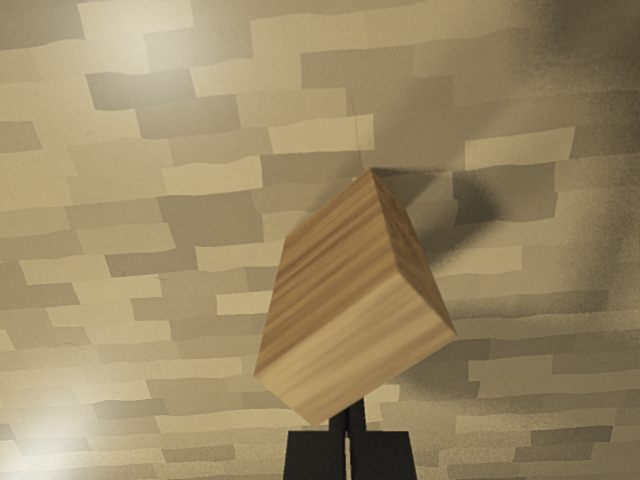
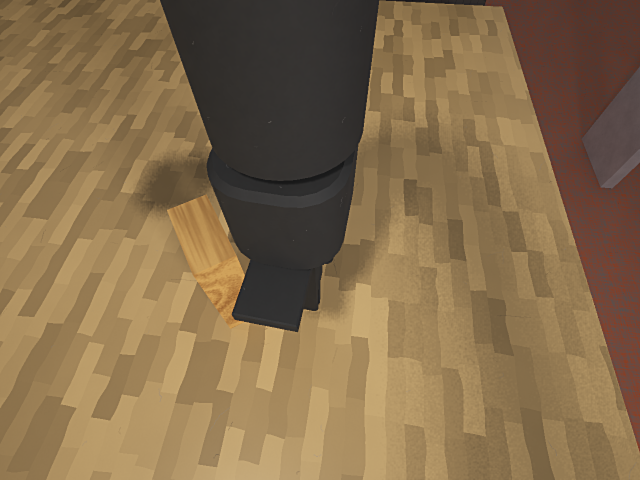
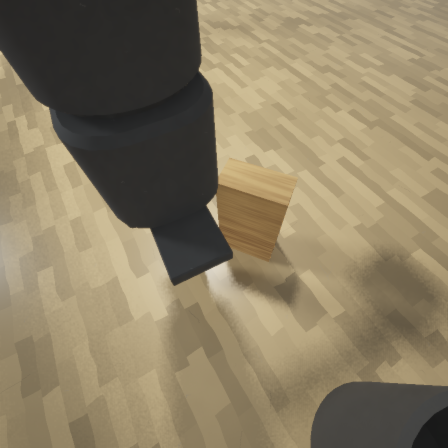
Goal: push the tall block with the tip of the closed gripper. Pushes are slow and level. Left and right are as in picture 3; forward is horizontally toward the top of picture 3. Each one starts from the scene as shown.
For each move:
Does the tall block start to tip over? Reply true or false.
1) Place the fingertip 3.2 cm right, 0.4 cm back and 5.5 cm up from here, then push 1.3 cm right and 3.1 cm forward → true
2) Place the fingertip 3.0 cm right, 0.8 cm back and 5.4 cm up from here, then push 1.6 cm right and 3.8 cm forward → true
